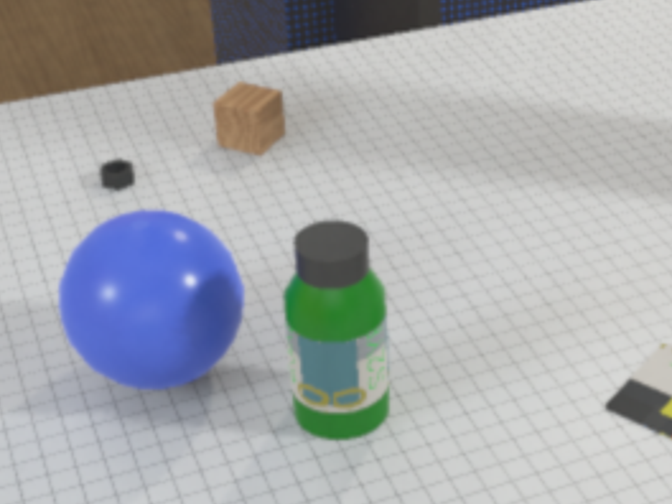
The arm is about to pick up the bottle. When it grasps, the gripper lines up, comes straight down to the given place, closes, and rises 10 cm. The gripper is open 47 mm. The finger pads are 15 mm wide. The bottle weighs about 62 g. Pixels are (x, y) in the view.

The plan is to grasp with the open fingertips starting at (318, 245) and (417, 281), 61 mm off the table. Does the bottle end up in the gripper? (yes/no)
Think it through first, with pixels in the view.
Way in: clear.
The fingers overlap it by 22 mm from their tips.
They meet a corner or a slope.
That's too steep for friction to hold.
Answer: no
